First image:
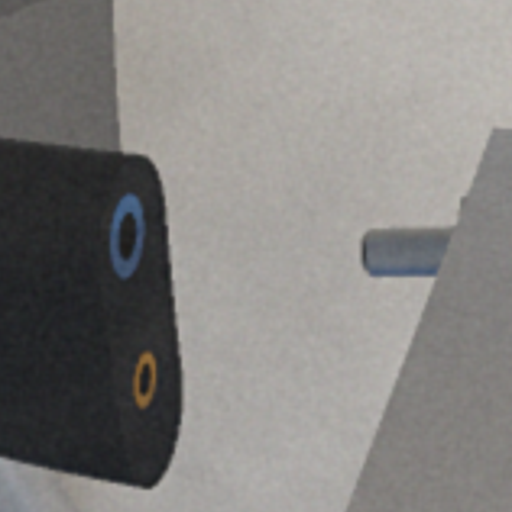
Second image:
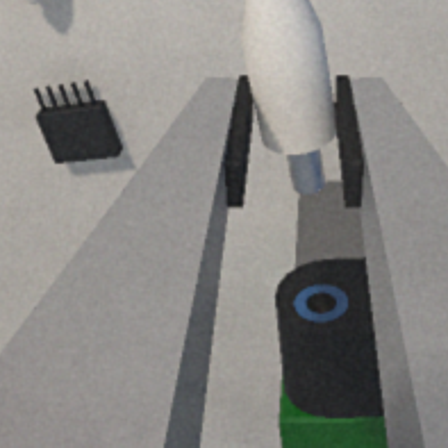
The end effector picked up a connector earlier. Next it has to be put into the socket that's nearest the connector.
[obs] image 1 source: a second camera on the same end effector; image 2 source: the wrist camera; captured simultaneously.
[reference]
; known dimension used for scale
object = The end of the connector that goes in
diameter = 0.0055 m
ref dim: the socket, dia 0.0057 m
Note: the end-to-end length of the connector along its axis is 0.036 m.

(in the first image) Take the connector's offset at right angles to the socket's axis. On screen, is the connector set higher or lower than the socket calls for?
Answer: higher
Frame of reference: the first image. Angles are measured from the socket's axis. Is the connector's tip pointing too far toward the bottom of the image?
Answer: Yes
